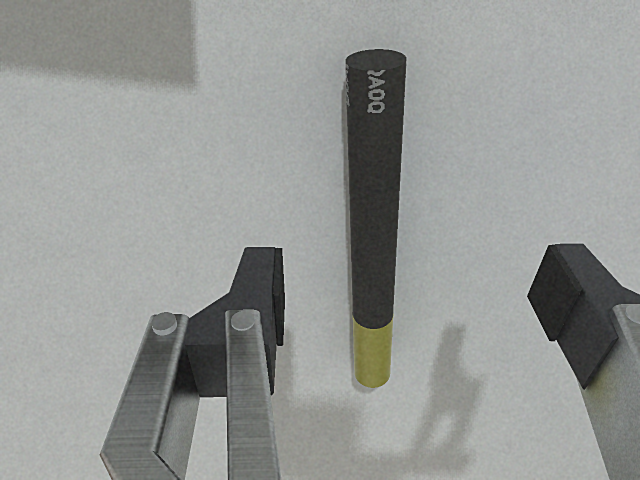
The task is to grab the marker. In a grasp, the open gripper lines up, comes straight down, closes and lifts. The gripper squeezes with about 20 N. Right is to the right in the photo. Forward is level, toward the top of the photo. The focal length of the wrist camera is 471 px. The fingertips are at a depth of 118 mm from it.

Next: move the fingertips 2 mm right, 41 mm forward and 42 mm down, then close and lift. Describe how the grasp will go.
It's held firmly, and lifts cleanly.

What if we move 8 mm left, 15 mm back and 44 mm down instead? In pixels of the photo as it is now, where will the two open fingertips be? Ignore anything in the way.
(267, 218) and (453, 216)
